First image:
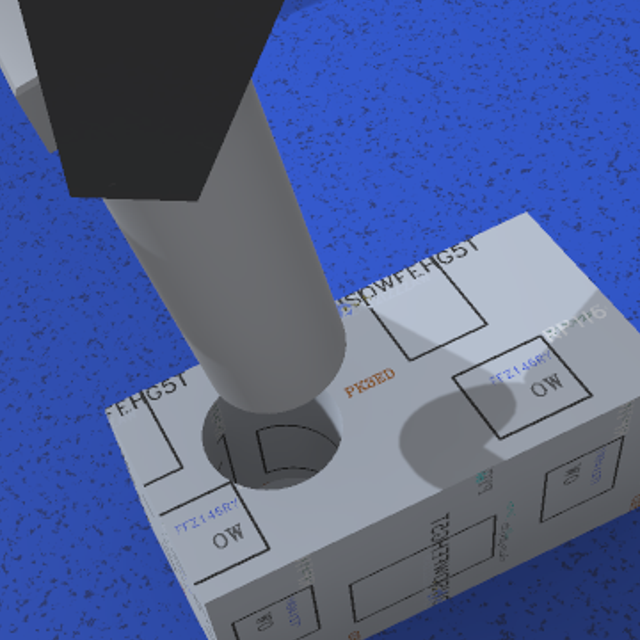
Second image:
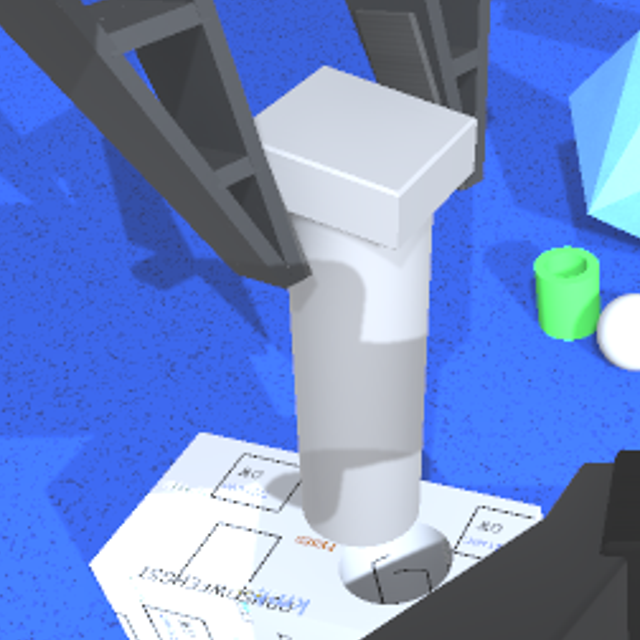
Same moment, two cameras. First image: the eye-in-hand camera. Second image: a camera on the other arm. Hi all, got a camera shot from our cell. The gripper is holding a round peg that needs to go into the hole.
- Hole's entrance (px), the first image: x=271, y=429
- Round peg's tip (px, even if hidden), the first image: x=277, y=356
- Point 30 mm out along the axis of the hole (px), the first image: x=249, y=320
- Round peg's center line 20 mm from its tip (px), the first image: x=246, y=290
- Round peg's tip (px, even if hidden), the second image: x=361, y=511
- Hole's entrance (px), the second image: x=396, y=561
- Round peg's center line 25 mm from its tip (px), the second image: x=361, y=421
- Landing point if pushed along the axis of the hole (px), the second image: x=375, y=563
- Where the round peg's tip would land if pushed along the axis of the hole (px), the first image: x=288, y=412

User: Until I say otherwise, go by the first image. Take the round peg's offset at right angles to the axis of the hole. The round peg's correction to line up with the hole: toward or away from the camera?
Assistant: Toward

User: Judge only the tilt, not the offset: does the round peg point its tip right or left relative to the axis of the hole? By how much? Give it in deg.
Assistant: 8.2° right

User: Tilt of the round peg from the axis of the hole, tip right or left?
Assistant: Right

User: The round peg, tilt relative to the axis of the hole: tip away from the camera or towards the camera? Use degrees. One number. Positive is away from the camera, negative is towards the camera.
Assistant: 5.5

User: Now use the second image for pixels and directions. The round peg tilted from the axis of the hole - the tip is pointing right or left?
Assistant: Left
